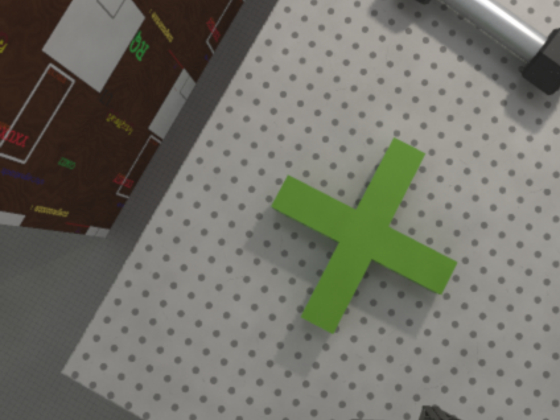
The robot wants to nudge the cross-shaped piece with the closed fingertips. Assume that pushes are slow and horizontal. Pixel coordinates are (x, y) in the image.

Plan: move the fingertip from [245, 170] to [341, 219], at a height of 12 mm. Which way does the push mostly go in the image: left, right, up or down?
right

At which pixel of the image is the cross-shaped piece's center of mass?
[363, 235]

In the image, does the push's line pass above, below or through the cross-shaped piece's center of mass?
Through it

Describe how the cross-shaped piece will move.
It slides along with almost no turn.
